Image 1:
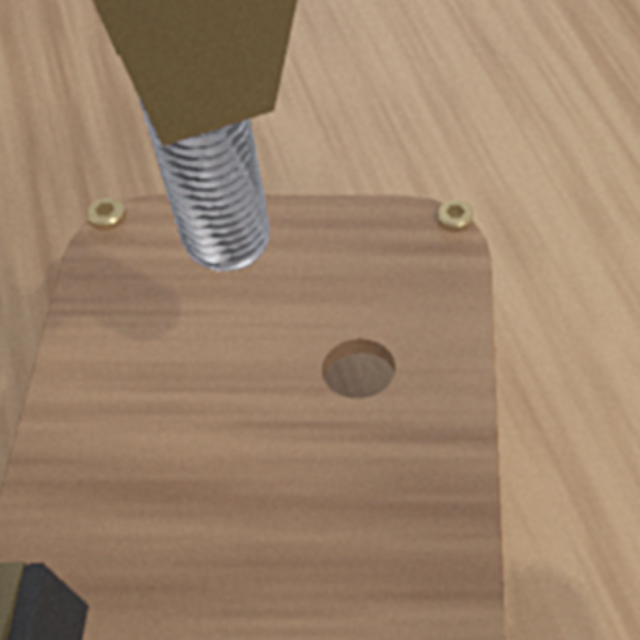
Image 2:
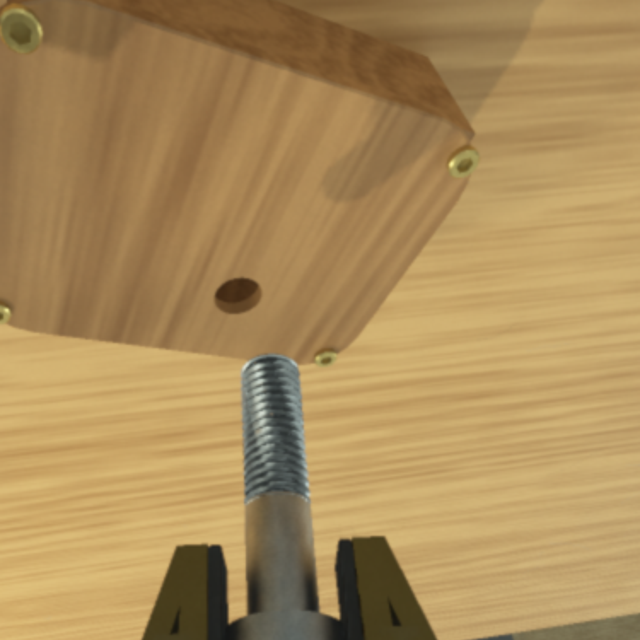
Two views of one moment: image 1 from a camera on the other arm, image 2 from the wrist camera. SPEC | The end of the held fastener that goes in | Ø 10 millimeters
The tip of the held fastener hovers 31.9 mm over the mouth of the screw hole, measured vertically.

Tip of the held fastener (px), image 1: (226, 236)
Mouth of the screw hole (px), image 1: (358, 368)
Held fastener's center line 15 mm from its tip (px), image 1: (206, 150)
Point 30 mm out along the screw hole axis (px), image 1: (342, 218)
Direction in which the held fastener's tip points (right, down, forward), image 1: [-0.07, 0.44, 0.90]
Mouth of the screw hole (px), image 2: (238, 296)
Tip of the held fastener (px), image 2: (269, 371)
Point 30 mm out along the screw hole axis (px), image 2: (263, 409)
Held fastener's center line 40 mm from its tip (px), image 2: (282, 600)
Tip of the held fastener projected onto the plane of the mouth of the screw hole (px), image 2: (239, 244)
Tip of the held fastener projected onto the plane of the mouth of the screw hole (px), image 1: (264, 395)
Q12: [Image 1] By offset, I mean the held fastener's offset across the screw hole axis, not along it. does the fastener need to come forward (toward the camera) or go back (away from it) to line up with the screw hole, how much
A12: back, 2.1 mm
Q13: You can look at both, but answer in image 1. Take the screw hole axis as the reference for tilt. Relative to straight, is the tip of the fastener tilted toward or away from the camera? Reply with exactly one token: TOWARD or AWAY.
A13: AWAY
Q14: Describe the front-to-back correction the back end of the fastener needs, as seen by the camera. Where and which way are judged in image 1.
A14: Leaning away from the camera
